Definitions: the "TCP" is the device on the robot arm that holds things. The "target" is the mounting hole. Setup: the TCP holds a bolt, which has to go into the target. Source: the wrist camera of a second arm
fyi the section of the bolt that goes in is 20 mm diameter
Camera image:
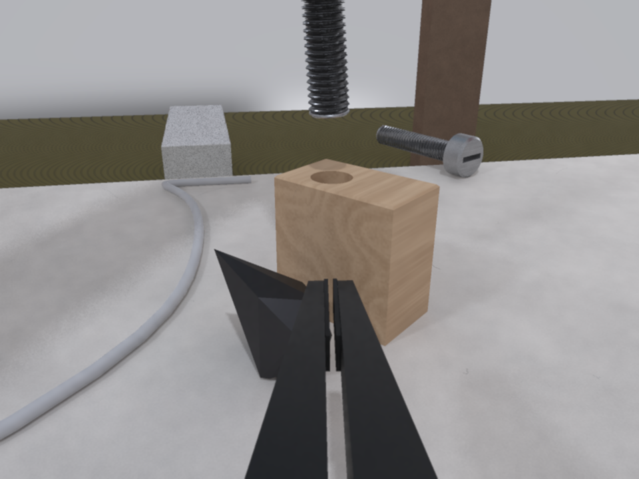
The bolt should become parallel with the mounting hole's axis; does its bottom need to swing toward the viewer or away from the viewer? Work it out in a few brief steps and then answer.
If it were straight, the bolt would be seen about 79° from end-on
It's seen about 75° from end-on
Its top leans 79 - 75 = 4° toward the viewer, so its bottom points away from the viewer
Answer: Toward
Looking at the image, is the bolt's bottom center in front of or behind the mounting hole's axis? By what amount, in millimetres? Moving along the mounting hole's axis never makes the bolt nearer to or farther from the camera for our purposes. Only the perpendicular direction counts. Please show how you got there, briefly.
Bottom at (329, 113), mounting hole at (331, 177)
Gap along the axis ≈ 30.7 mm
Pushed straight in, it lands at (328, 174)
Its miss has a component of 2.2 px away from the viewer
Scale that way ≈ 0.61 px/mm
Offset = 2.2 / 0.61 = 3.6 mm
Answer: 3.6 mm behind
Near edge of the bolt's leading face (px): (329, 118)
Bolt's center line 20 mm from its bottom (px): (326, 70)
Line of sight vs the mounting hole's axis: 72 deg
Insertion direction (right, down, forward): [-0.01, 0.91, 0.41]
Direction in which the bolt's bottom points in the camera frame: [0.06, 0.89, 0.46]
